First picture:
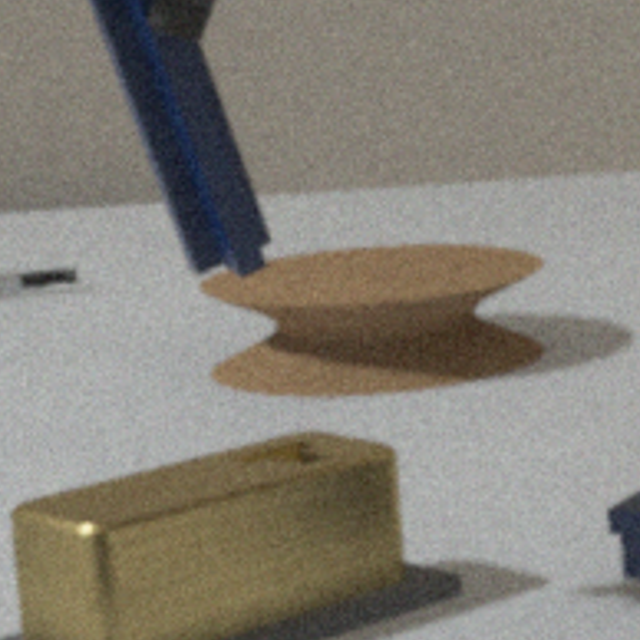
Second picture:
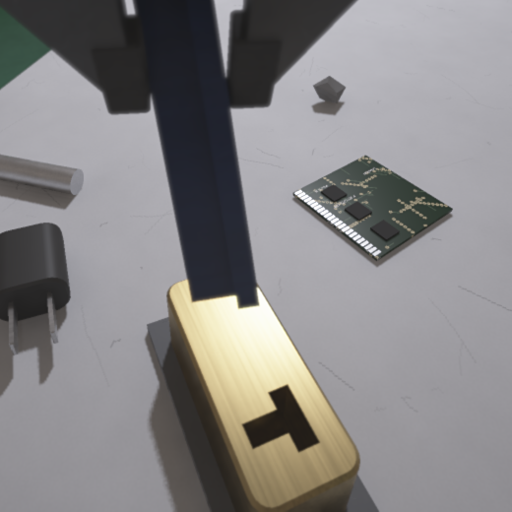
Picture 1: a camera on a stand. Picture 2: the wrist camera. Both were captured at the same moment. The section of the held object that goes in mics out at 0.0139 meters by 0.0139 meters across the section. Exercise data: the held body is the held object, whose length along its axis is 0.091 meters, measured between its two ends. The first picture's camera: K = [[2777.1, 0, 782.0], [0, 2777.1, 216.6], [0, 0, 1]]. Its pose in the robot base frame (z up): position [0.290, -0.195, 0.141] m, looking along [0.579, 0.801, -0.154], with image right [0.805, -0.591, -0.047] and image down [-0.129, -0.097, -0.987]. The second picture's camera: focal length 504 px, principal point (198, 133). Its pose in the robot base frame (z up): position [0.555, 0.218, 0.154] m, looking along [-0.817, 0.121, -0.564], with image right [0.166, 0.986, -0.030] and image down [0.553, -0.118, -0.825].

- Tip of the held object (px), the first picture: (241, 262)
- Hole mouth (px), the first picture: (291, 455)
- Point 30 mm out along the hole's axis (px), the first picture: (279, 287)
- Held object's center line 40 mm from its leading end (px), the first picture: (161, 46)
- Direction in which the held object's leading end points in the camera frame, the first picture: [0.25, 0.89, 0.39]
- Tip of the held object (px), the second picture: (223, 291)
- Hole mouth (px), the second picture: (275, 424)
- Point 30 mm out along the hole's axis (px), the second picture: (283, 351)
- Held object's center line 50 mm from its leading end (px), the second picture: (183, 60)
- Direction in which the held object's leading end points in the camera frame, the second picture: [0.16, 0.94, 0.29]
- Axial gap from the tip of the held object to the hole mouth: 37.2 mm
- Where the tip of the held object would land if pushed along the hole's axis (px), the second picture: (224, 385)
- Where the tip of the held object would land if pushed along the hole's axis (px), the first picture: (257, 477)
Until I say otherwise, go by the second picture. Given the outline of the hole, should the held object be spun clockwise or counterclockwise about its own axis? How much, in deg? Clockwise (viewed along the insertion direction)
Counterclockwise, 19 degrees
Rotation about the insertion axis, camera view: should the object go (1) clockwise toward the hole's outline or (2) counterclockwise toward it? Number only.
2
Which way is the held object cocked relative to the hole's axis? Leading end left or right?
Right
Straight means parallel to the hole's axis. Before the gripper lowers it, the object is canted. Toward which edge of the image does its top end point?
Left
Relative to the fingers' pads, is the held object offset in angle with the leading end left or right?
Right
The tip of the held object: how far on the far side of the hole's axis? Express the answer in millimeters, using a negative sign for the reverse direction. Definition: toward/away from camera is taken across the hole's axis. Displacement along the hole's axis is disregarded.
7.9
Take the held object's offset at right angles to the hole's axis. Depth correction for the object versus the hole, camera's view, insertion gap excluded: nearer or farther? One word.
nearer
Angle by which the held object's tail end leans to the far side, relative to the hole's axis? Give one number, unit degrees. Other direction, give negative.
16
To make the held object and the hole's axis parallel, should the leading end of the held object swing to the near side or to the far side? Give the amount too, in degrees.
Far side, 16 degrees
